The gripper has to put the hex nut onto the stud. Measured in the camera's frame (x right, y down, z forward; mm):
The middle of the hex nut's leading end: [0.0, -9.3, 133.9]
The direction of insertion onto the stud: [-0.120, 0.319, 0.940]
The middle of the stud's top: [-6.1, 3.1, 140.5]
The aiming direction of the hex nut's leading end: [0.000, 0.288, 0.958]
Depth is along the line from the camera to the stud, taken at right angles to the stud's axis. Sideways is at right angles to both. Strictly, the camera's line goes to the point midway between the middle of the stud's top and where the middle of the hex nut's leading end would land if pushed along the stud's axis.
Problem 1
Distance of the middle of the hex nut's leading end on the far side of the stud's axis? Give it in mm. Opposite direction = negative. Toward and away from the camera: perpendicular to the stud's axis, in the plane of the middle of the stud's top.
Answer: +10.6

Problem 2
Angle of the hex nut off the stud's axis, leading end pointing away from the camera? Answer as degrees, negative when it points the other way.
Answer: +4

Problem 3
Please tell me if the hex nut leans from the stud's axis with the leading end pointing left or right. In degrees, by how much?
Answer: Right, 6°

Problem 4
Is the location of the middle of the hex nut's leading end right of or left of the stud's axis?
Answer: Right
